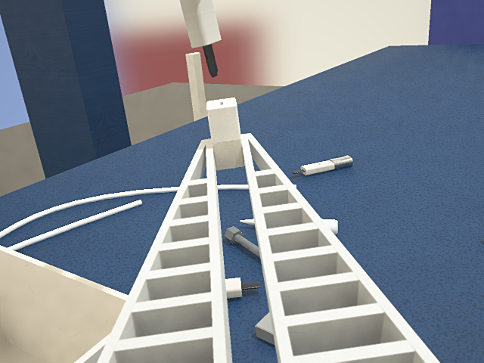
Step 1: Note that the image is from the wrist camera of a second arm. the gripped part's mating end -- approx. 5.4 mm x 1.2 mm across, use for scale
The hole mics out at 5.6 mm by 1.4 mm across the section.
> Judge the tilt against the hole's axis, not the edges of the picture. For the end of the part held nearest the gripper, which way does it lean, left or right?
left

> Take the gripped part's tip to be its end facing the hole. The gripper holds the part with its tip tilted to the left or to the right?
The tip is tilted to the right.

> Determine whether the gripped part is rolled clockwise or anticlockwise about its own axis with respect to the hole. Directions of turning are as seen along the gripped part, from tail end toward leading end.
Clockwise

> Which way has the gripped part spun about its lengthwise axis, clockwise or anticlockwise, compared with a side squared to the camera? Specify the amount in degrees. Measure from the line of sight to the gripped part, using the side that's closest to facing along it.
Can't tell exactly from this view: somewhere between 41.0° clockwise and 9.0° clockwise. I'd look again from closer, or from another side.

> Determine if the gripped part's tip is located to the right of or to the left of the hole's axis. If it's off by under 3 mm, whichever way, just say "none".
none

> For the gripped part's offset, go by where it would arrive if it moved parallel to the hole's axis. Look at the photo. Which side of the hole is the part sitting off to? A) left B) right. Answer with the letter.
A
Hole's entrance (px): (221, 103)
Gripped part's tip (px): (214, 76)
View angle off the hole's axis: 78.2°
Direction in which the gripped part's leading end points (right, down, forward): [0.22, 0.90, 0.37]
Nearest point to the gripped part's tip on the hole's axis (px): (217, 75)
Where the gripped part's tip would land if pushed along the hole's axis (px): (218, 105)
